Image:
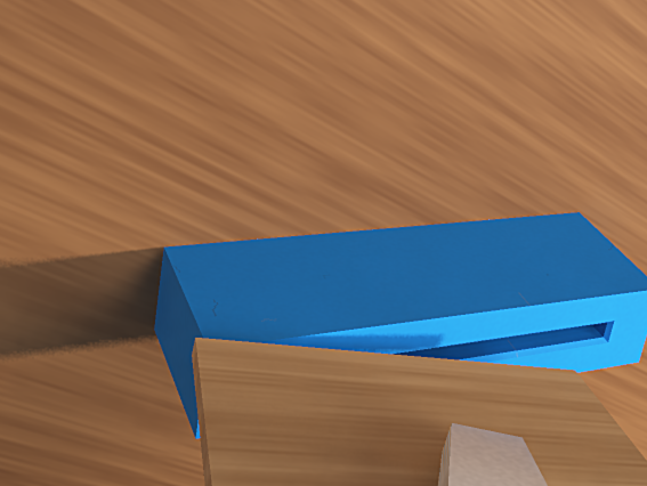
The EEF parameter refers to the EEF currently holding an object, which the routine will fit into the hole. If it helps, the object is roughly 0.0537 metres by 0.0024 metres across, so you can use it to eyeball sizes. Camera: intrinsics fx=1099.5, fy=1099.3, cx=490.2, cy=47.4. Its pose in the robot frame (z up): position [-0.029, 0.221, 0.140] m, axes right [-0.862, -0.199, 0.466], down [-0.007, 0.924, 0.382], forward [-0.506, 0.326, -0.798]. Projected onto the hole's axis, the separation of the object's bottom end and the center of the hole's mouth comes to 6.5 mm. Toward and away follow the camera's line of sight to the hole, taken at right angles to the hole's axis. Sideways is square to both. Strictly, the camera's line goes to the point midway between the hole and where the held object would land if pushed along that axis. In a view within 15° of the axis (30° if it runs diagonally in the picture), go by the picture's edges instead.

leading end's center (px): (394, 362)
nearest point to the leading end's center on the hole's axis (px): (480, 381)
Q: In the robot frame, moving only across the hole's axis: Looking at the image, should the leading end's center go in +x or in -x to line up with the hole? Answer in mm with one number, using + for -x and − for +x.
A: +14.9
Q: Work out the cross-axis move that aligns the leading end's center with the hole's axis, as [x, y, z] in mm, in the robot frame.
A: [-14.9, 5.9, 0.0]
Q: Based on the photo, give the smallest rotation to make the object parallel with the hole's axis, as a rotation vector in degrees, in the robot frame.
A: [-11, -12, 0]
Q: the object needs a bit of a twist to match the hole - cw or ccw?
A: ccw
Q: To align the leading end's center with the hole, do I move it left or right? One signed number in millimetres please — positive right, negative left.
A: +8.2
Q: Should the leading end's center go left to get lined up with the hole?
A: no
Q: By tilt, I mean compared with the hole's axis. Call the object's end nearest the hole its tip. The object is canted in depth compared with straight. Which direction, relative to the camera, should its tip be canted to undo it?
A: Toward the camera
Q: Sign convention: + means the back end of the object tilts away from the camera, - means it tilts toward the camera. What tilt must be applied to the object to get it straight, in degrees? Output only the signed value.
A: +16
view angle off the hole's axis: 47 degrees
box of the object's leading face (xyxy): [191, 336, 574, 384]
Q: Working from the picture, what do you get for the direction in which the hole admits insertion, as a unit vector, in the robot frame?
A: [0.00, 0.00, -1.00]
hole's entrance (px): (461, 354)
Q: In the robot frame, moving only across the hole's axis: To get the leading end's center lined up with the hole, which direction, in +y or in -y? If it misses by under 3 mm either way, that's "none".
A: +y
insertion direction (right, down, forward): [-0.47, -0.38, 0.80]
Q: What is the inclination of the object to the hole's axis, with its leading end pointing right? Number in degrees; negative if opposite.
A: +3
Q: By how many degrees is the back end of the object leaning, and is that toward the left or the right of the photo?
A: 3°, toward the left.
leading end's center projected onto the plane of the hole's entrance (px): (376, 334)
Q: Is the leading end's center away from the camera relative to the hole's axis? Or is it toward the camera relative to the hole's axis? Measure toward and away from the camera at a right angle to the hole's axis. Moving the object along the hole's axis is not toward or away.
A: toward
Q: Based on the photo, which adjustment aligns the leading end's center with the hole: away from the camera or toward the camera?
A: away
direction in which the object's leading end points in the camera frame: [-0.30, -0.20, 0.93]
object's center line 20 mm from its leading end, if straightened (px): (459, 462)
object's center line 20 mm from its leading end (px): (431, 440)
